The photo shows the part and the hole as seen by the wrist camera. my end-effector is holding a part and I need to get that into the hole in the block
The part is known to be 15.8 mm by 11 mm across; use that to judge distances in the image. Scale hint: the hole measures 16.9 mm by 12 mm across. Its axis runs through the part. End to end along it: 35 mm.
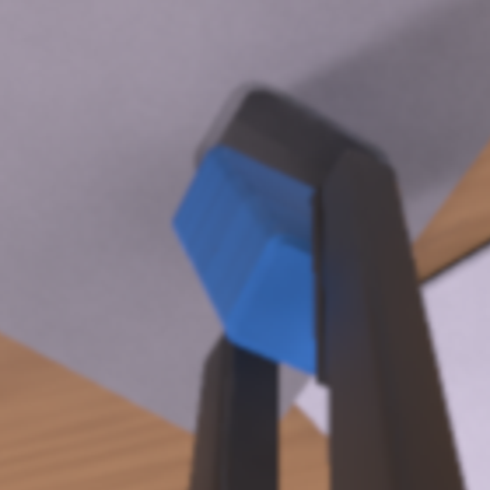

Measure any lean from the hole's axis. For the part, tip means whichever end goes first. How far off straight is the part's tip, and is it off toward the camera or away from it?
21°, away from the camera
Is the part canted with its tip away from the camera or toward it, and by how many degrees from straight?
Tip away from the camera, 21°
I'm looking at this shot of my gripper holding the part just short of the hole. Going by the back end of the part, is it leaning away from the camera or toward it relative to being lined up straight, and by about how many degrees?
Toward the camera, 21°
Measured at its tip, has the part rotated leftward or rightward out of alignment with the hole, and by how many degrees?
Leftward, 16°
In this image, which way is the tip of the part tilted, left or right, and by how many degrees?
Left, 16 degrees
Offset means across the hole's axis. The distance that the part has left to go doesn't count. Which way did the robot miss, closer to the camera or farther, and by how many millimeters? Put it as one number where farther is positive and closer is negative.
+4.6 mm
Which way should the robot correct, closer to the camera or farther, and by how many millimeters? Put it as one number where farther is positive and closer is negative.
-4.6 mm
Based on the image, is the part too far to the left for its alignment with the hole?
Yes
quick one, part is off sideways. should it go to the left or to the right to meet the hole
to the right
